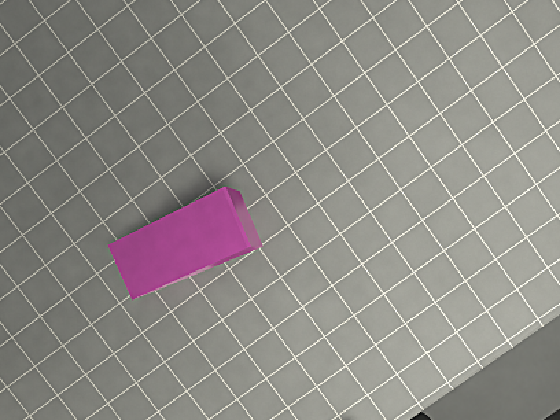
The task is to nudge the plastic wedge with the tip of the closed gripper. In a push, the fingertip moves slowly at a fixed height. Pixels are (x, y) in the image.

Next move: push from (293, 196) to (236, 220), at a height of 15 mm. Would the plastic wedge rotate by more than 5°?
No

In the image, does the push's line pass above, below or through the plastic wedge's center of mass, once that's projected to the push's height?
Through it

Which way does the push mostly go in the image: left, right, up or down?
left
